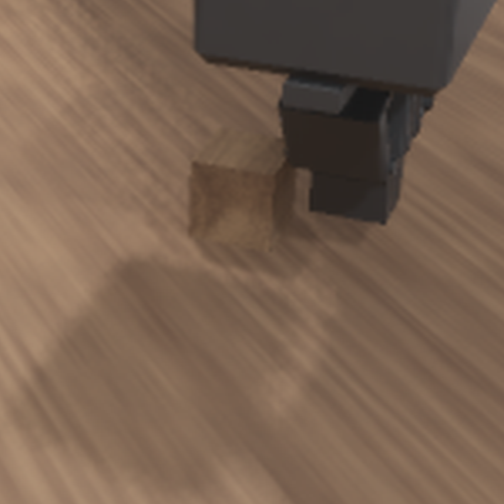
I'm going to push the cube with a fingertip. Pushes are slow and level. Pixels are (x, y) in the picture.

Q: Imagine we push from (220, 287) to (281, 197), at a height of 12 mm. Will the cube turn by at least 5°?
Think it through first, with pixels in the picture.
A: In the picture, it goes mostly up.
The center of mass is at (243, 188).
The push's line passes right of the center of mass.
Pushing up, right of the center of mass, turns it counterclockwise.
Answer: Yes.
